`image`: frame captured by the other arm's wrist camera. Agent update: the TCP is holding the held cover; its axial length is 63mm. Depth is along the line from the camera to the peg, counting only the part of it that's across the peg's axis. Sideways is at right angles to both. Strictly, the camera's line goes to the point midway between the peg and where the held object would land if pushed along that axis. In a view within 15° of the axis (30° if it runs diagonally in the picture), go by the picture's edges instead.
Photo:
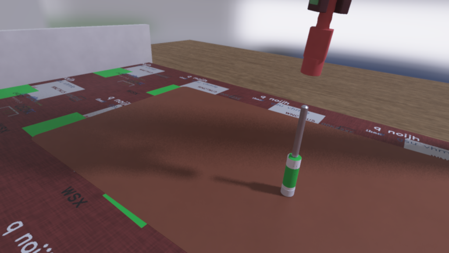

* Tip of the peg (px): (305, 105)
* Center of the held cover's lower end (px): (310, 73)
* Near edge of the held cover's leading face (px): (309, 75)
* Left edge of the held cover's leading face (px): (300, 71)
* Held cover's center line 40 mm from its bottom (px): (324, 18)
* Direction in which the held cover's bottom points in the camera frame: [-0.08, 0.86, 0.50]
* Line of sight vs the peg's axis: 69.9°
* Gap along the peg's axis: 28 mm
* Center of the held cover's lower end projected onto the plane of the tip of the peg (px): (303, 105)
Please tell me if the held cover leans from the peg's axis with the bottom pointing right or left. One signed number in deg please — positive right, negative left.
-3.2
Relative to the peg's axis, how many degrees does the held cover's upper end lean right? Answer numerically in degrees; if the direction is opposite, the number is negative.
3.2
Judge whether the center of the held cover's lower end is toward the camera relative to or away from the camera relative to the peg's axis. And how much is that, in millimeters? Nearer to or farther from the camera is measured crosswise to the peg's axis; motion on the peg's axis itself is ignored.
Unclear from this view: somewhere between 4 mm toward and 6 mm away. I'd look again from closer, or from another side.
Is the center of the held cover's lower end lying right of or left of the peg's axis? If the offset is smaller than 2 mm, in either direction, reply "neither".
neither
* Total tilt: 4.2°
